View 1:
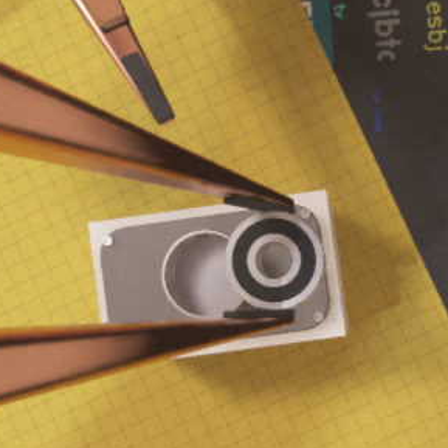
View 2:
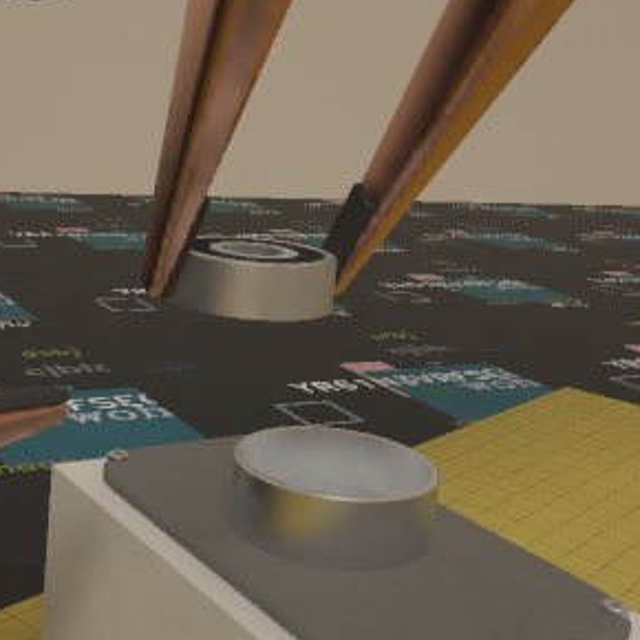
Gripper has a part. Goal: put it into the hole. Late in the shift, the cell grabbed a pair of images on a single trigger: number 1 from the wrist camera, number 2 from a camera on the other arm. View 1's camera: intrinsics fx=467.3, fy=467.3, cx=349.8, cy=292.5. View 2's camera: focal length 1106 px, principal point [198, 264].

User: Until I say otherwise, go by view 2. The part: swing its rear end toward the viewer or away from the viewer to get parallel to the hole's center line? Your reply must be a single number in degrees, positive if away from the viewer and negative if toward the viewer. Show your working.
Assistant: If it were straight, the part would be seen about 78° from end-on
It's seen about 78° from end-on
Its rear end leans 78 - 78 = 0°
Final answer: 0
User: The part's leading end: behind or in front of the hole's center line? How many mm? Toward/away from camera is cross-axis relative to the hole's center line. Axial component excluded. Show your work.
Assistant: View 2: leading end at [248, 300], hole at [336, 459]
View 1: leading end at [279, 262], hole at [205, 274]
Let g be the gap along the axis, d the offset away from view 2's camera, and s the offset to the right in view 2
s ≈ -20.1 mm
In view 2 it looks 29.9 mm out along the axis: 0.94 g + 0.33 d + 0.02 s = 29.9
In view 1 it looks -24.9 mm out along the axis: 0.32 g - 0.88 d + 0.35 s = -24.9
Solving: g = 22.3 mm, d = 28.4 mm
Final answer: Behind, 28.4 mm
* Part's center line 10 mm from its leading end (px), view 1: [274, 260]
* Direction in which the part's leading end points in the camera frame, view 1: [0.02, 0.01, 1.00]
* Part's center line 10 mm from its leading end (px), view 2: [253, 253]
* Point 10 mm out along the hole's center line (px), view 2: [341, 407]
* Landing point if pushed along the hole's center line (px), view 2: [239, 402]
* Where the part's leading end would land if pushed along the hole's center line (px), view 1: [288, 266]
